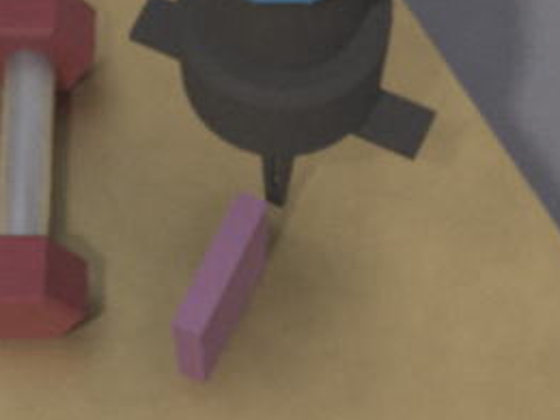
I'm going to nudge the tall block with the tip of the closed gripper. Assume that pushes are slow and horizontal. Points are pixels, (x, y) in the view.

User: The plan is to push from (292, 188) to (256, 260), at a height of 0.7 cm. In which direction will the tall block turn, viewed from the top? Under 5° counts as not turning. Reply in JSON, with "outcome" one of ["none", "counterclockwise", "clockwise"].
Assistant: {"outcome": "none"}
